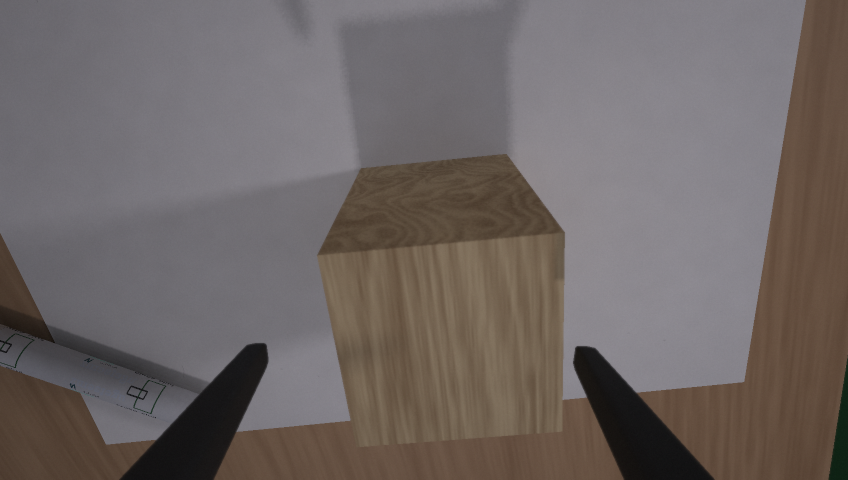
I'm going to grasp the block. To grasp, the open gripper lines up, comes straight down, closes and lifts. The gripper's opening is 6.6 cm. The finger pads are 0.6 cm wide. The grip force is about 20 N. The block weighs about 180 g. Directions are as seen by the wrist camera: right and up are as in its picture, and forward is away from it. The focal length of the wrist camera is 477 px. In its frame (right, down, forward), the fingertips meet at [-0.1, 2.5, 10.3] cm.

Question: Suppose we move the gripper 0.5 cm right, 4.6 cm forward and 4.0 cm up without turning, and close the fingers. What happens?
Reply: It slips out as the fingers close.

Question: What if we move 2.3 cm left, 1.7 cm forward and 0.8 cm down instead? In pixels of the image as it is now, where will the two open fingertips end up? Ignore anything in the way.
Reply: [200, 368] and [462, 370]

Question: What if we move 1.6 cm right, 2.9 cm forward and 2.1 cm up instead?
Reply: [361, 252] and [600, 254]

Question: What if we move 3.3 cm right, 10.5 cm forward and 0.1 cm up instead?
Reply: [422, 294] and [573, 295]
